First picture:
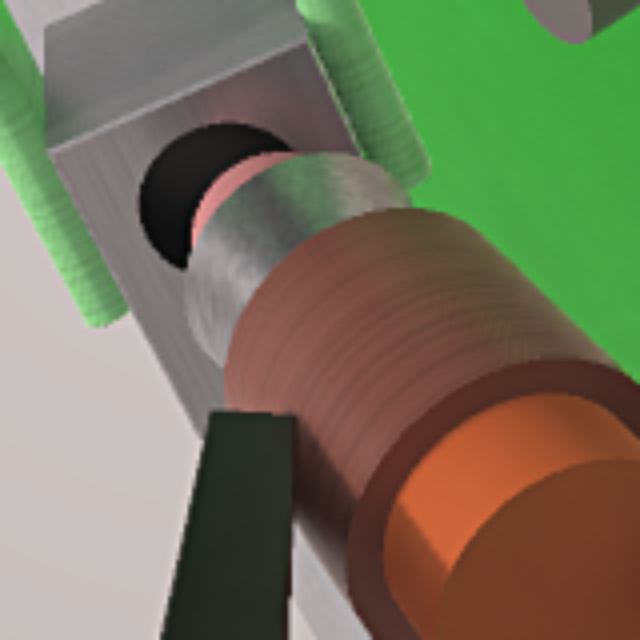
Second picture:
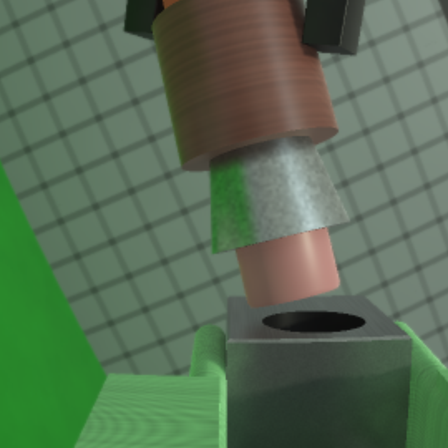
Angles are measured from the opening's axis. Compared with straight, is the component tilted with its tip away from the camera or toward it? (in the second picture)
It's tilted with its tip toward the camera.
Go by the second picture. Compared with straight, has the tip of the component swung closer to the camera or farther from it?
closer
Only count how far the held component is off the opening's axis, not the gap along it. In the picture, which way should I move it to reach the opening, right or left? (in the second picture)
right
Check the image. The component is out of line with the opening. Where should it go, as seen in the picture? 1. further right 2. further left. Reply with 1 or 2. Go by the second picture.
1
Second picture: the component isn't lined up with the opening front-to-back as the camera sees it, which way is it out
back, away from the camera
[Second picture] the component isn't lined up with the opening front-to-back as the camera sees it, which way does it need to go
forward, toward the camera
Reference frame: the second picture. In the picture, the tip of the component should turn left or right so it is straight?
left
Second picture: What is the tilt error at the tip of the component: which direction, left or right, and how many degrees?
Right, 14°
